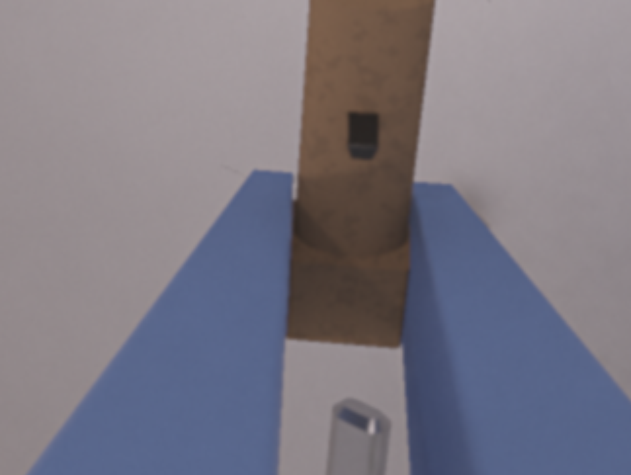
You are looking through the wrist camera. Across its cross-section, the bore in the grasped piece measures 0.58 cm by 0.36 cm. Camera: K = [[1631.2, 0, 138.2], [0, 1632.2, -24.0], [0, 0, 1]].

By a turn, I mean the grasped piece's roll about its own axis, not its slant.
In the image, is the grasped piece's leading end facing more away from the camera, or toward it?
Away
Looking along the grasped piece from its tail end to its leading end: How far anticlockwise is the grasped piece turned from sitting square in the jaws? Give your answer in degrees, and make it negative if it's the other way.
0
